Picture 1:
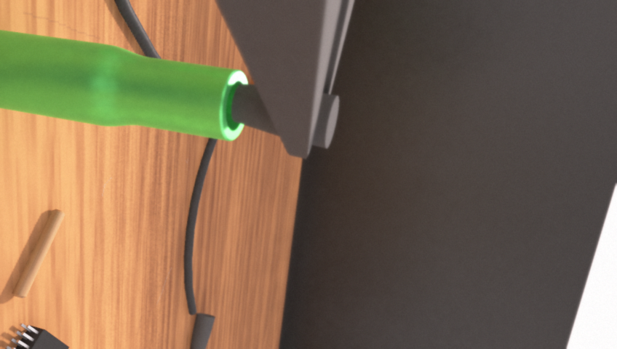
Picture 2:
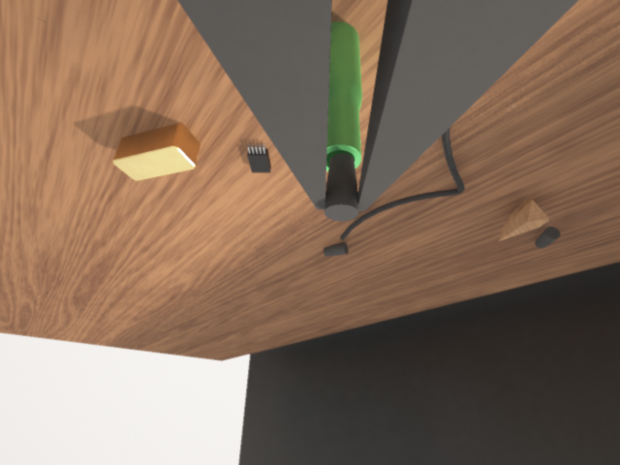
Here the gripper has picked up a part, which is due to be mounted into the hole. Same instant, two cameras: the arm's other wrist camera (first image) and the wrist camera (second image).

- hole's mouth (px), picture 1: (236, 106)
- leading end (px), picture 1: (239, 102)
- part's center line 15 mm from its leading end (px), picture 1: (298, 115)
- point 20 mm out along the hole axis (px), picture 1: (316, 118)
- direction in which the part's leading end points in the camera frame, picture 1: [-0.96, -0.22, 0.17]
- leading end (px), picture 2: (342, 161)
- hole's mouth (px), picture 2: (339, 160)
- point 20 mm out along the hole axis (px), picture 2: (340, 203)
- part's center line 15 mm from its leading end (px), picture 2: (341, 193)
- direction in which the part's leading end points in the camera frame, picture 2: [0.05, -0.90, 0.43]
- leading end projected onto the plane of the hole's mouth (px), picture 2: (342, 160)
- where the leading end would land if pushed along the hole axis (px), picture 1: (237, 102)

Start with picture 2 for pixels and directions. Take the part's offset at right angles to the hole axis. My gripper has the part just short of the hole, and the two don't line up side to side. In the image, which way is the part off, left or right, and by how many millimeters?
Right, 1.0 mm

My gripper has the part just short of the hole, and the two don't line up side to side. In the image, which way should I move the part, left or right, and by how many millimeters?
Left, 1.0 mm

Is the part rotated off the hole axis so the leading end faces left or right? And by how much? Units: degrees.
2° right

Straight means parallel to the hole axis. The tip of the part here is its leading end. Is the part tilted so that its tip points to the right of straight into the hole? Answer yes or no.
yes

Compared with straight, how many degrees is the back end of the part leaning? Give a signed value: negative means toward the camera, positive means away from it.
+3°

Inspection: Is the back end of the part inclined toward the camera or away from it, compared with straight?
The back end is inclined 3° away from the camera.

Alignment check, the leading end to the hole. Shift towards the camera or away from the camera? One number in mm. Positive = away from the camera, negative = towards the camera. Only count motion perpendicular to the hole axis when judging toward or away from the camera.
0.1
